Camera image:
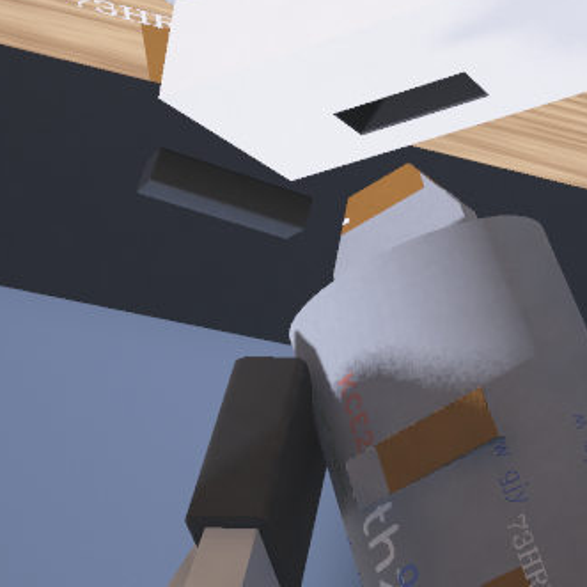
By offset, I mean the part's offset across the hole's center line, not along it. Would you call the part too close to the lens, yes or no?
Yes

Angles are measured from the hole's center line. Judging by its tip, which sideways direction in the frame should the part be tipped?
Right

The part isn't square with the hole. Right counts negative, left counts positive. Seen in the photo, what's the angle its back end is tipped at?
-19°

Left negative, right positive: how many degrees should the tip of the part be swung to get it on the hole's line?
19°

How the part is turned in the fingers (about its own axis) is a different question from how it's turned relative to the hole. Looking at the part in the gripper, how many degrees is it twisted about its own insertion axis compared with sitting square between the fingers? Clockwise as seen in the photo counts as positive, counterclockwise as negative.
-21°

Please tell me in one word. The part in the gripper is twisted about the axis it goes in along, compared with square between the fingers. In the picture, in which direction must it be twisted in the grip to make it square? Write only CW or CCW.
CW

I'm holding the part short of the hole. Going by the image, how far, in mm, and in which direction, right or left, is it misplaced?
3 mm, left

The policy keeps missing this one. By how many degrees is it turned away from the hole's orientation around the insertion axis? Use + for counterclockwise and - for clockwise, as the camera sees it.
-2°
